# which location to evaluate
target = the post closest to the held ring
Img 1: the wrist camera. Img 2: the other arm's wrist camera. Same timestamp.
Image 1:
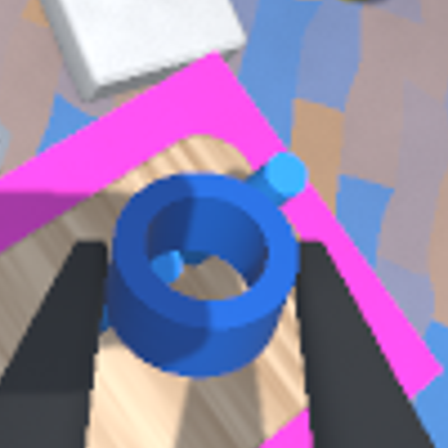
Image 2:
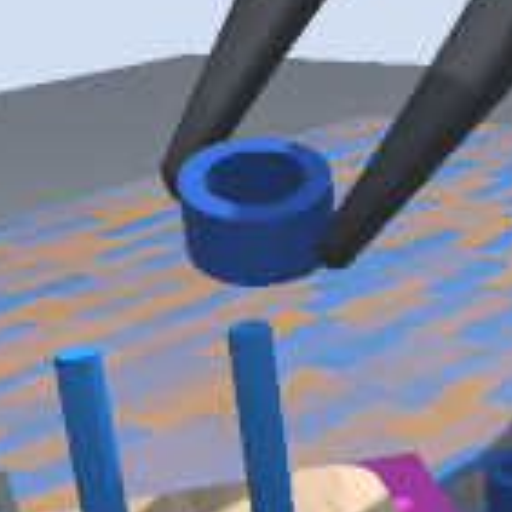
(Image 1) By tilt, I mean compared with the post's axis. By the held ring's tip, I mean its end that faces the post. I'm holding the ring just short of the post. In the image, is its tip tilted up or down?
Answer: Down
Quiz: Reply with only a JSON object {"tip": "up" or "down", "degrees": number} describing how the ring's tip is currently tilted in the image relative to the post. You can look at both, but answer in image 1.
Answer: {"tip": "down", "degrees": 16.8}
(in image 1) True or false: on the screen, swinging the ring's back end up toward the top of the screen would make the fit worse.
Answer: True
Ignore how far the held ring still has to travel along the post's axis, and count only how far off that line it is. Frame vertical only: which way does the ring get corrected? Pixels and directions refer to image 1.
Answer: Toward the top
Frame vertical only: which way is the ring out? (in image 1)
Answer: Toward the bottom
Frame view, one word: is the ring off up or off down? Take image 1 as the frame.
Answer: down
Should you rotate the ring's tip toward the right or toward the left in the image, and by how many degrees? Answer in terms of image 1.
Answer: Toward the left, 11.9°
